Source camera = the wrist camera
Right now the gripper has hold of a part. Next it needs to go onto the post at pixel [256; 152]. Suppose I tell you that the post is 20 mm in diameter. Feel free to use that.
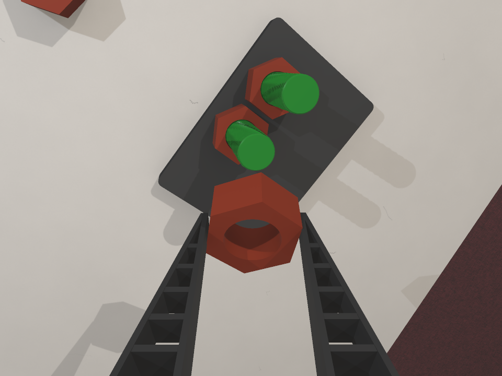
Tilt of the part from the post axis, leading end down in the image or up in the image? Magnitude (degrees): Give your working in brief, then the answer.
Leading end at (252, 209)
10 mm back along its center line: (252, 227)
If it were straight, that would be at (257, 219)
The difference has a component of 8.0 px down in the image
At about 2.46 px/mm, that's 8.0 / 2.46 = 3.3 mm
Its back end leans asin(3.3 / 10) = 19° that way, so its leading end points up in the image
Answer: 19° up

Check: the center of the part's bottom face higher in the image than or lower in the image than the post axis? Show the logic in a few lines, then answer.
Leading end at (252, 209), post at (256, 152)
Gap along the axis ≈ 43.8 mm
Pushed straight on, it lands at (236, 177)
Its miss has a component of 23.4 px down in the image
Scale that way ≈ 1.9 px/mm
Offset = 23.4 / 1.9 = 12.3 mm
Answer: lower

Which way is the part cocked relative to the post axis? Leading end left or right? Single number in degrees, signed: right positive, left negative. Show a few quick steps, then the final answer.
Leading end at (252, 209)
10 mm back along its center line: (252, 227)
If it were straight, that would be at (257, 219)
The difference has a component of 4.7 px left
At about 2.65 px/mm, that's 4.7 / 2.65 = 1.8 mm
Its back end leans asin(1.8 / 10) = 10° that way, so its leading end points right
Answer: 10
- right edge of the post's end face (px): (274, 152)
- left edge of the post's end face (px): (239, 153)
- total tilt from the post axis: 22°
